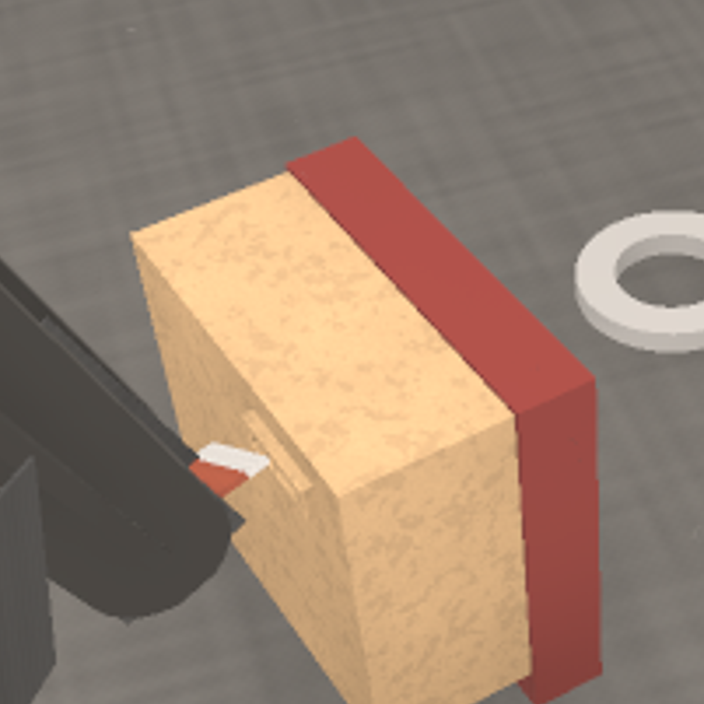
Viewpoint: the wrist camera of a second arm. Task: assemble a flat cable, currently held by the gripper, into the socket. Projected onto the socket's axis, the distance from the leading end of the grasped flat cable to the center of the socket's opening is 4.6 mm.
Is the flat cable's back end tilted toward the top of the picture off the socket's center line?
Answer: No

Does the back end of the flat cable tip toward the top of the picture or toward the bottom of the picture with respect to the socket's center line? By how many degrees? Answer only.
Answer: Down, 11°

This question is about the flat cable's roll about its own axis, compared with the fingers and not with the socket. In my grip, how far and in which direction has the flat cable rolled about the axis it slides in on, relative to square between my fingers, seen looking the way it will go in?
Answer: 22° counterclockwise

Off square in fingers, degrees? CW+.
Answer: -22°

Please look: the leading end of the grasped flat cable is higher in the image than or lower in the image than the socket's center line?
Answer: Higher

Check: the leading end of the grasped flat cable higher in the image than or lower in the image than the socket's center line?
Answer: Higher

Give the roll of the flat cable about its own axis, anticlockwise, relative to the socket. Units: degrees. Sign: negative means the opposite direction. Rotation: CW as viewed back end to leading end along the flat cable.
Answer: 22

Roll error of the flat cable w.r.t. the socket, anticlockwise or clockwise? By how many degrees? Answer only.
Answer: Anticlockwise, 22°

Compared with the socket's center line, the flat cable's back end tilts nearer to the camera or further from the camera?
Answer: Nearer

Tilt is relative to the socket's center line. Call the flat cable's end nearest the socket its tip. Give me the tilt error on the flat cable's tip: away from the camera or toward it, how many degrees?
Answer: Away from the camera, 11°
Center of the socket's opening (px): (273, 467)
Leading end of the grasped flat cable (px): (240, 452)
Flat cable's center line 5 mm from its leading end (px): (213, 471)
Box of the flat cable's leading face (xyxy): [212, 442, 270, 462]
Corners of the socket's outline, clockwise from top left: (249, 432), (296, 493), (298, 503), (251, 442)
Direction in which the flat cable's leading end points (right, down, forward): [0.68, -0.57, 0.46]
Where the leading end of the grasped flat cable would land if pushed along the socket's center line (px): (270, 439)
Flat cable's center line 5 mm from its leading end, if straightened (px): (208, 466)
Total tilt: 16°
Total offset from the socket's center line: 6.6 mm
